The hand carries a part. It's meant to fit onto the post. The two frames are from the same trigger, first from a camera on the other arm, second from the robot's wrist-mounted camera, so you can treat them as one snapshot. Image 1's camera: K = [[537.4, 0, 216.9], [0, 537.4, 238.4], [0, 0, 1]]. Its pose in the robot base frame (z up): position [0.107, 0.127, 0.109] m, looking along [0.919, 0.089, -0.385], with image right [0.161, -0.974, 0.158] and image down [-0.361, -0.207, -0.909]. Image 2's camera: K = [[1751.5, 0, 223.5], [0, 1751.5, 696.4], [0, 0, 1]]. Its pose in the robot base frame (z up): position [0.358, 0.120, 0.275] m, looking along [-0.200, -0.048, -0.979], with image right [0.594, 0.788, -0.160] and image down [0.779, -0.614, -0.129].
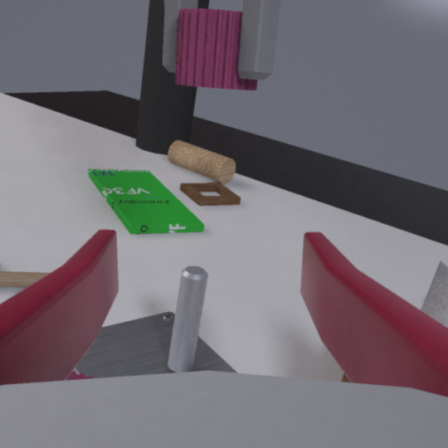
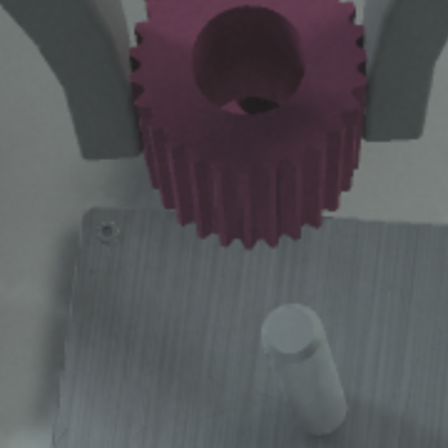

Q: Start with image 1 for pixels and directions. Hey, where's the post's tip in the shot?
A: (195, 270)
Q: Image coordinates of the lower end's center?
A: (215, 87)
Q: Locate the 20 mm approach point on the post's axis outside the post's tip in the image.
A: (204, 216)
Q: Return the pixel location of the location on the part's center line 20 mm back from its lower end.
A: (221, 15)
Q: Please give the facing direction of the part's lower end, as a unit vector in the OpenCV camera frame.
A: [-0.08, 0.95, 0.30]
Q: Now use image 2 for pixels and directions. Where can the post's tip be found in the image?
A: (290, 331)
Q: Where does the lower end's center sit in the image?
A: (252, 146)
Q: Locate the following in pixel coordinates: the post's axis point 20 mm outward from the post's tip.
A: (272, 282)
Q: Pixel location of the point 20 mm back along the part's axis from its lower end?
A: (248, 61)
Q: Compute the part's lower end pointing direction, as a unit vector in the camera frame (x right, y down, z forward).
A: [0.03, 0.12, 0.99]
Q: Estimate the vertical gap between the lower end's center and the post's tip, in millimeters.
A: 60.8 mm
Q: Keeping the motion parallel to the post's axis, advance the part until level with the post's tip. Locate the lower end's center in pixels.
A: (311, 325)
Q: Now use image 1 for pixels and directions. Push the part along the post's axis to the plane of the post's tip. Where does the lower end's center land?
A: (188, 266)
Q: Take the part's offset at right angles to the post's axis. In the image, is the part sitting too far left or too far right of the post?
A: Left
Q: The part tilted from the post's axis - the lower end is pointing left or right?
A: right
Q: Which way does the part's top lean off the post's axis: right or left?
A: left
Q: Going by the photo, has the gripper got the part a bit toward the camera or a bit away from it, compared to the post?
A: A bit away from the camera, 1.8 mm.
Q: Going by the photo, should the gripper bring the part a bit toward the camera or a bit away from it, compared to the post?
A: A bit toward the camera, 1.8 mm.
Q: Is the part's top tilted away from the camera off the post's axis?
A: yes
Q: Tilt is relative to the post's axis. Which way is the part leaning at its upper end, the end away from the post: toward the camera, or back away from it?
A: Back away from it
